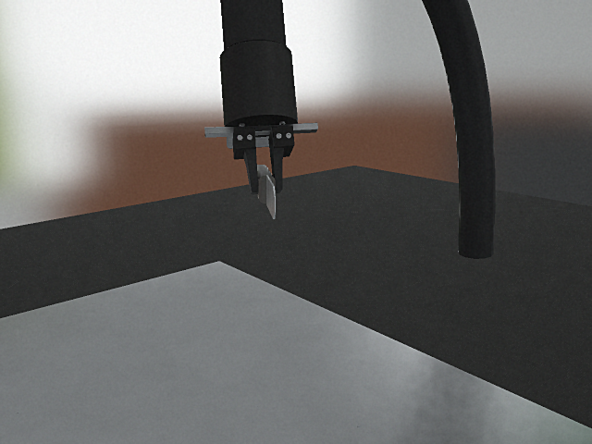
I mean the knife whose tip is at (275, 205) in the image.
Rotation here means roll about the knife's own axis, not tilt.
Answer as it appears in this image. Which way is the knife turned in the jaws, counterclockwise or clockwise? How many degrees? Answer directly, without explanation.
2° clockwise

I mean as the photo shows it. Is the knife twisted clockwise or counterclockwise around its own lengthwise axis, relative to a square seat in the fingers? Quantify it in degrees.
2° clockwise

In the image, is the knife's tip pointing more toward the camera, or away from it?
Toward

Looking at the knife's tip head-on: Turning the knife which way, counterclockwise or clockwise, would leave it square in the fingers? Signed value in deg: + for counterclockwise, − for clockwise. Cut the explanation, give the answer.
2
